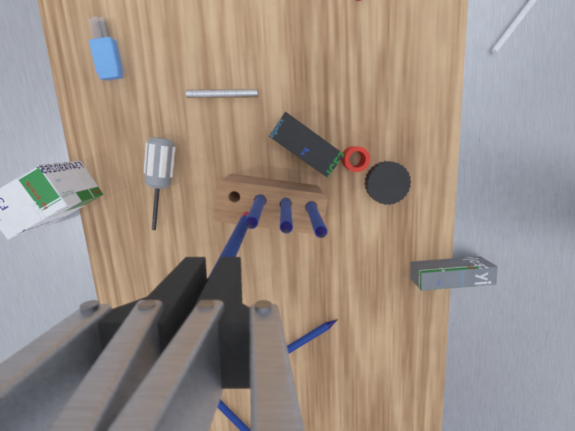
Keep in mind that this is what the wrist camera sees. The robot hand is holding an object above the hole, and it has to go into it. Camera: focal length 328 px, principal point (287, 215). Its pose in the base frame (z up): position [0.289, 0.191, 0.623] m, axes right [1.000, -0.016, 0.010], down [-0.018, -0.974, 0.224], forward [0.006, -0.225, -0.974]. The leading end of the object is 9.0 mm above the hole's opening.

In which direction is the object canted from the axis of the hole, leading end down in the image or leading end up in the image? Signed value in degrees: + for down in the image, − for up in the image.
-1.4
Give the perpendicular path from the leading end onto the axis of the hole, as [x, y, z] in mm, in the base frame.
[-9.9, 12.7, 0.0]
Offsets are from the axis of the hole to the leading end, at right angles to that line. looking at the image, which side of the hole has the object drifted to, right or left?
right
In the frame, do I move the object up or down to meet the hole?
up
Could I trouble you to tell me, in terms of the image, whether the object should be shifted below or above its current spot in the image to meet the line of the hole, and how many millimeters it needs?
Above, 12.5 mm
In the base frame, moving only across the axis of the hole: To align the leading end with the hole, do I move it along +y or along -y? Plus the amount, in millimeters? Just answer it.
12.7 mm +y
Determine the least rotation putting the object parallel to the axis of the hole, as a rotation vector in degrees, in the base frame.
[-1, 1, 0]
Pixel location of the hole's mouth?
(234, 197)
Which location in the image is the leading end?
(247, 216)
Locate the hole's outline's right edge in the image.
(240, 197)
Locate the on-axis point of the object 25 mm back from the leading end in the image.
(242, 225)
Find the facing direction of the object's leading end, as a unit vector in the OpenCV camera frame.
[0.00, -0.25, 0.97]
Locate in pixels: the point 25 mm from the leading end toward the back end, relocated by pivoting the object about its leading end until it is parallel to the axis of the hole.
(243, 224)
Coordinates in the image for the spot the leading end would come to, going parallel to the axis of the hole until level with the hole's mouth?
(248, 213)
